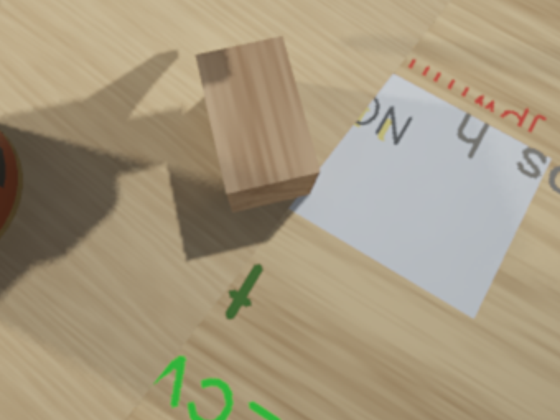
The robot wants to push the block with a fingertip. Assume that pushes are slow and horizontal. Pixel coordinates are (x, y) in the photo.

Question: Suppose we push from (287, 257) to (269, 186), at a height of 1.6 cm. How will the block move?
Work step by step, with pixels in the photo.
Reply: In the photo, it goes mostly up.
The center of mass is at (256, 128).
The push's line passes through the center of mass.
Pushing up, through the center of mass, slides it with almost no turn.
Answer: It slides along with almost no turn.
